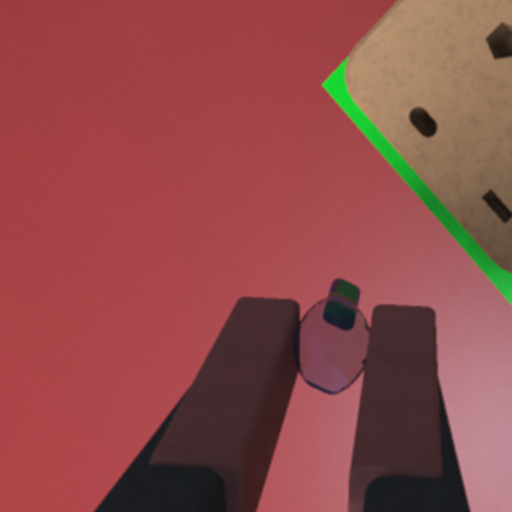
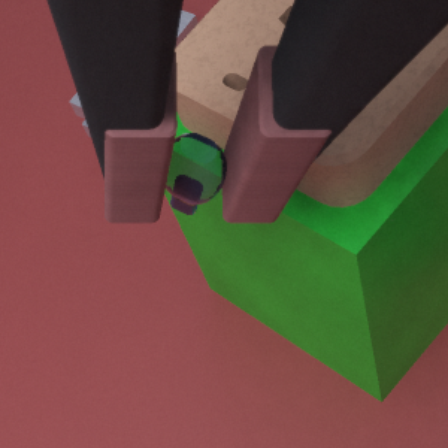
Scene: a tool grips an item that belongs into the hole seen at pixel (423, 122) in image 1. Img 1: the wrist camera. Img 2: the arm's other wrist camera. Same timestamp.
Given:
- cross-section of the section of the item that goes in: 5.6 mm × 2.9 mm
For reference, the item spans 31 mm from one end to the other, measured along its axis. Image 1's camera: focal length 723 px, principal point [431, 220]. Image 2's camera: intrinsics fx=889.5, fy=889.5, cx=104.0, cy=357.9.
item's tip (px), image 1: [346, 288]
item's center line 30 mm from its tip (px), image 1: [325, 375]
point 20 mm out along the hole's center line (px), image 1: [382, 108]
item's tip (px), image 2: [183, 205]
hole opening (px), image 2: [235, 81]
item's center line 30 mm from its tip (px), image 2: [198, 149]
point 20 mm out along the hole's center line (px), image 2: [214, 13]
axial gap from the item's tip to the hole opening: 2 mm
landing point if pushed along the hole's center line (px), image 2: [186, 211]
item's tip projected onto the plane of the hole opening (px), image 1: [350, 286]
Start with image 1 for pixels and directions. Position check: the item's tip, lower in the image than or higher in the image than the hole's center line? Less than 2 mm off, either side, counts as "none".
lower
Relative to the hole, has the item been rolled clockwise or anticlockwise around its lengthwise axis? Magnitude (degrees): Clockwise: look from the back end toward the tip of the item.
anticlockwise, 15.7 deg
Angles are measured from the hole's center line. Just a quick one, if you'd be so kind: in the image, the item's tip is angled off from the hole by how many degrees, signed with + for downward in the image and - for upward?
-18.2°
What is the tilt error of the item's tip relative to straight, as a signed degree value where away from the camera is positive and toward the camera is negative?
+17.7°
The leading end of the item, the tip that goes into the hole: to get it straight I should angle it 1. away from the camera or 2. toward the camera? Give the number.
2
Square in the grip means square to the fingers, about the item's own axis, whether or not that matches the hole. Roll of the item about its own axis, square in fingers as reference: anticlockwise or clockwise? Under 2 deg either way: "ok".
clockwise
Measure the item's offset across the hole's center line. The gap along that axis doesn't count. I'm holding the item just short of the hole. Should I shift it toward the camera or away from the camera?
I should shift it toward the camera.
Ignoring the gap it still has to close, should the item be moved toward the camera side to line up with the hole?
Yes
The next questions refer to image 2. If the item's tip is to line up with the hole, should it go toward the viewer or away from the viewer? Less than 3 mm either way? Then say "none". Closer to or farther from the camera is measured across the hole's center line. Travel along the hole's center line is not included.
away
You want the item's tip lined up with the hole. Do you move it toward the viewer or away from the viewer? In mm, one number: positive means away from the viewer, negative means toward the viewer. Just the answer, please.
+27
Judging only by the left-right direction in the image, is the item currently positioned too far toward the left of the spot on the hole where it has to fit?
Yes
